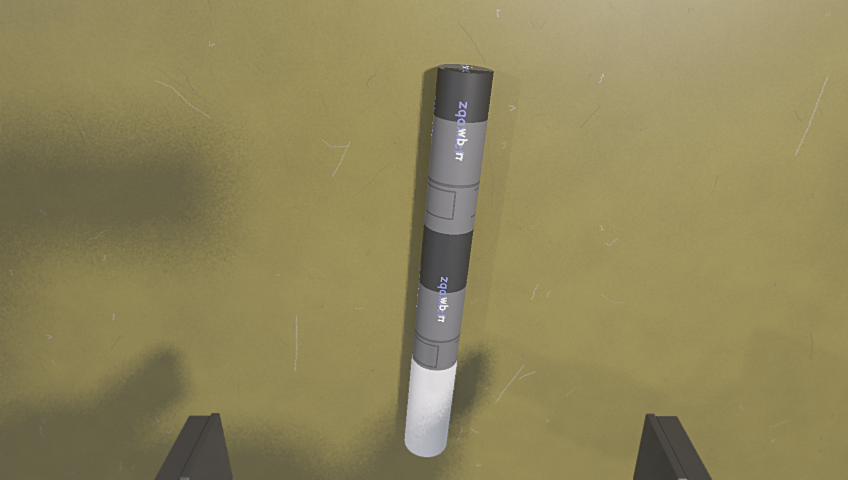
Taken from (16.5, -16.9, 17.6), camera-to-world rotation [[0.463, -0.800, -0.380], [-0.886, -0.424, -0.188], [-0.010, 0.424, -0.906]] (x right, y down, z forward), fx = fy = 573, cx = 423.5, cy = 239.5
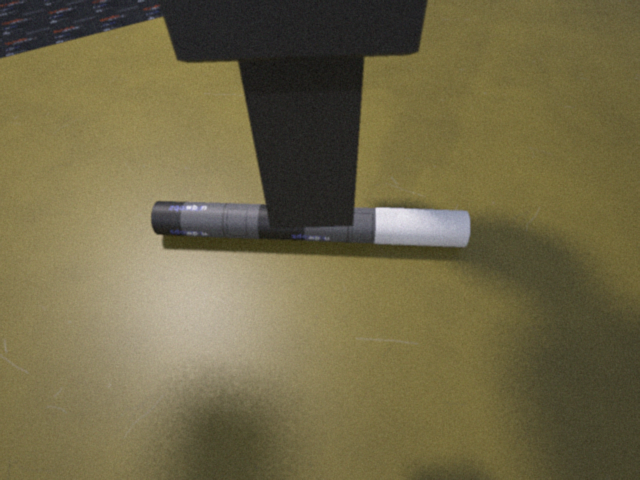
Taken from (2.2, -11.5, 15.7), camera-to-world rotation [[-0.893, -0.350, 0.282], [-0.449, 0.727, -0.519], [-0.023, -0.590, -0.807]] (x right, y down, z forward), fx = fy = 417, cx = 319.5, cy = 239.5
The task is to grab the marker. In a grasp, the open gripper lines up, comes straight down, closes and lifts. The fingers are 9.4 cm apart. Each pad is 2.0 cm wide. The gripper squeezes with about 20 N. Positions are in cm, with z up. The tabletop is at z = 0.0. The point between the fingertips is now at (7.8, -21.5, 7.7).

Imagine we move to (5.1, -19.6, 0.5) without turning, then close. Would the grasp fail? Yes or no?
No

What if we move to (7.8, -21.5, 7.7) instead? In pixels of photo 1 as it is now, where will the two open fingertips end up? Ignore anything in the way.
(227, 445) and (638, 446)

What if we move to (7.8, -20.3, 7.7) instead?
(176, 426) and (594, 426)
